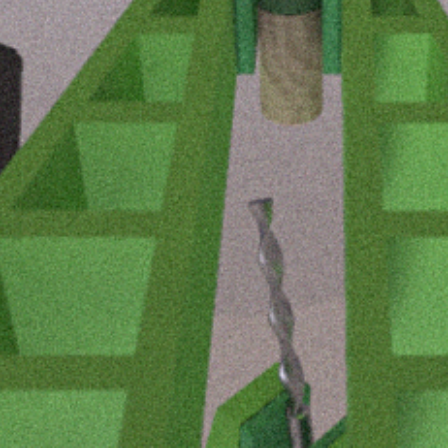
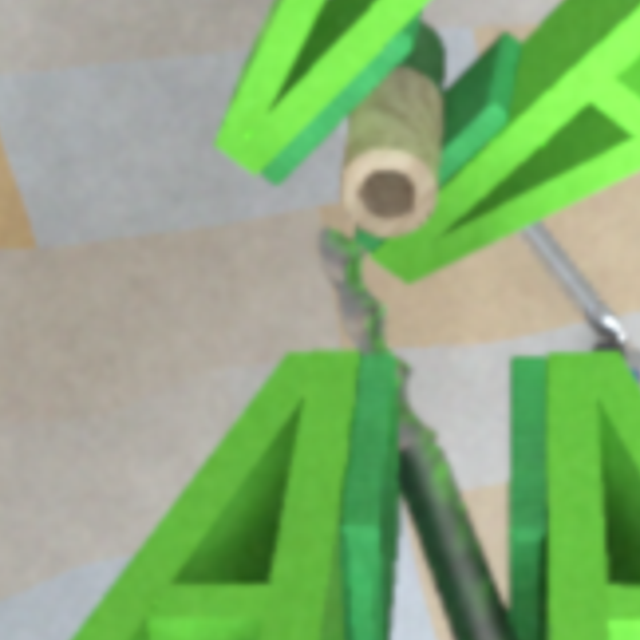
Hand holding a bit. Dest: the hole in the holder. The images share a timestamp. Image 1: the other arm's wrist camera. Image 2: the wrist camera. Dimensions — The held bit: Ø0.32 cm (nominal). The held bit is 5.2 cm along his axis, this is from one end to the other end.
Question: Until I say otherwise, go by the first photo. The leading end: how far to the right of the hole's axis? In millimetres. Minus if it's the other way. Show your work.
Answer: Leading end at (260, 201), hole at (291, 110)
Gap along the axis ≈ 12.3 mm
Pushed straight in, it lands at (257, 113)
Its miss has a component of 34.7 px left
Scale that way ≈ 8.67 px/mm
Offset = 34.7 / 8.67 = 4.0 mm
So: -4.0

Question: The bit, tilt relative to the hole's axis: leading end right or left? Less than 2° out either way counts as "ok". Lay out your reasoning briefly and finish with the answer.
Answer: Leading end at (260, 201)
30 mm back along its center line: (298, 417)
If it were straight, that would be at (265, 388)
The difference has a component of 31.8 px right
At about 7.77 px/mm, that's 31.8 / 7.77 = 4.1 mm
Its rear end leans asin(4.1 / 30) = 8° that way, so its leading end points left
So: Left

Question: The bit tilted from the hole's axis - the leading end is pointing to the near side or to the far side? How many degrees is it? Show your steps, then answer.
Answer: Leading end at (260, 201)
30 mm back along its center line: (298, 417)
If it were straight, that would be at (265, 388)
The difference has a component of 34.5 px to the near side
At about 5.94 px/mm, that's 34.5 / 5.94 = 5.8 mm
Its rear end leans asin(5.8 / 30) = 11° that way, so its leading end points to the far side
So: Far side, 11°
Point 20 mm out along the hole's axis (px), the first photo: (294, 249)
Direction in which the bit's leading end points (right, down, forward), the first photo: [-0.15, -0.96, -0.24]
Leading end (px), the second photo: (338, 242)
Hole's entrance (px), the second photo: (387, 195)
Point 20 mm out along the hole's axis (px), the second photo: (372, 340)
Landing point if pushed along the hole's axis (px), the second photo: (350, 158)
